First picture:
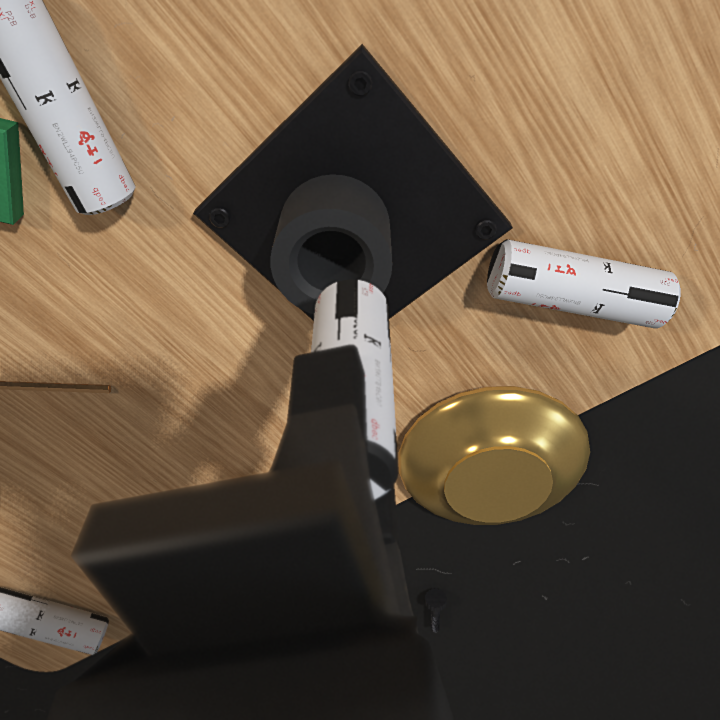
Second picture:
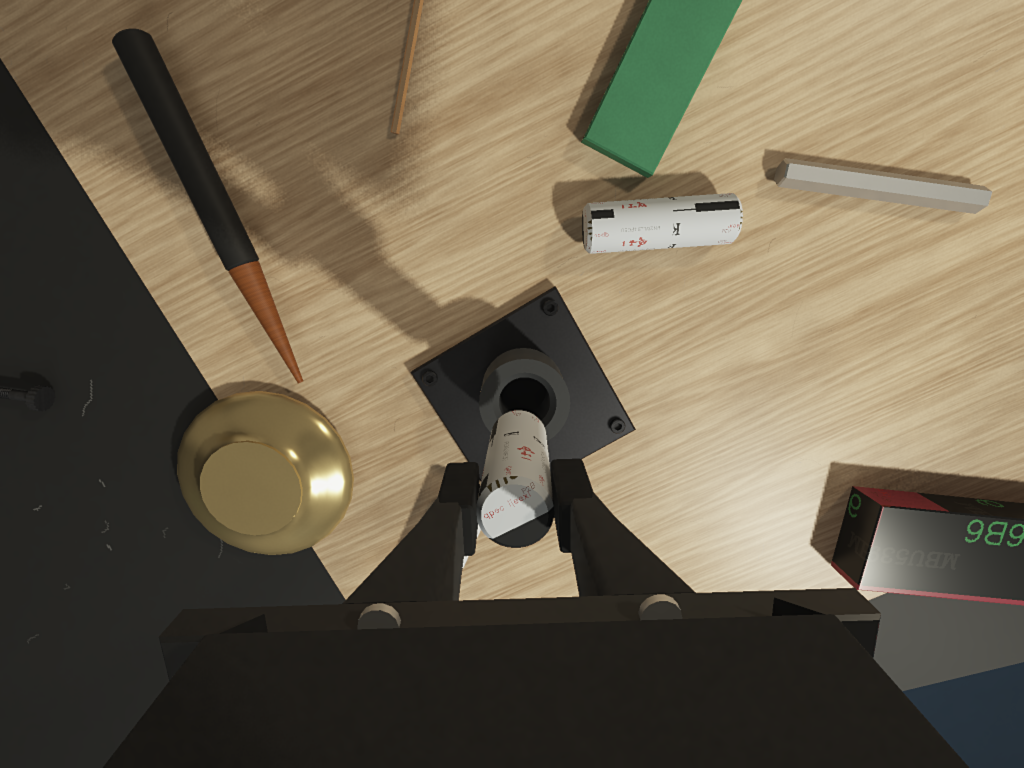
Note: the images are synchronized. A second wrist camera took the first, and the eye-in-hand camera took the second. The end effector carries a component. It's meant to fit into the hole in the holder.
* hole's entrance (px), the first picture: (331, 266)
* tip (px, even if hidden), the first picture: (351, 307)
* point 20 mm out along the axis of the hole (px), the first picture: (327, 308)
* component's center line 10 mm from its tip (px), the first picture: (351, 333)
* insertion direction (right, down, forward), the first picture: [0.02, -0.60, 0.80]
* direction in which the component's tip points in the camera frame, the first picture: [0.01, -0.62, 0.78]
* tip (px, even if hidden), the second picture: (518, 435)
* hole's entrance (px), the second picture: (524, 403)
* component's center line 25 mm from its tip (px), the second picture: (517, 467)
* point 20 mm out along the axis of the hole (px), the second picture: (526, 421)
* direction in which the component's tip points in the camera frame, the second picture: [0.03, -0.23, 0.97]
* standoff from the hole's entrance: 17.7 mm
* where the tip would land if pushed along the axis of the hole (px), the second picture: (517, 418)
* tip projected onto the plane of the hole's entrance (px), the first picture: (353, 270)
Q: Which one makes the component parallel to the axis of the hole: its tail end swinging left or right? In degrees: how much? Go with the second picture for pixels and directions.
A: 2° right
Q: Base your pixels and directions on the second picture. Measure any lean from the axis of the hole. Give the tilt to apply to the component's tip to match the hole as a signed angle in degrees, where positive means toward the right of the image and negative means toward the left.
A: -2°
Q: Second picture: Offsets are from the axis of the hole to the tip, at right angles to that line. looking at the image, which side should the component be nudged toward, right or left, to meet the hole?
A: right
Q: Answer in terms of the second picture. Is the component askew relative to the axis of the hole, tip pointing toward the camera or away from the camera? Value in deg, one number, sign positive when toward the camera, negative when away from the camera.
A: 0
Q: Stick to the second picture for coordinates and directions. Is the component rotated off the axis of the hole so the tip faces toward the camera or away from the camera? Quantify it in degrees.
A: 0°
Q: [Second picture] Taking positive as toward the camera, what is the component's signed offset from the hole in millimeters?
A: -4.9 mm
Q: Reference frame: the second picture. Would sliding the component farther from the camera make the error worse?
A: Yes
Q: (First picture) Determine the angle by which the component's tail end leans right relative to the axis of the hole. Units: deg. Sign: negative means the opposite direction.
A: 1
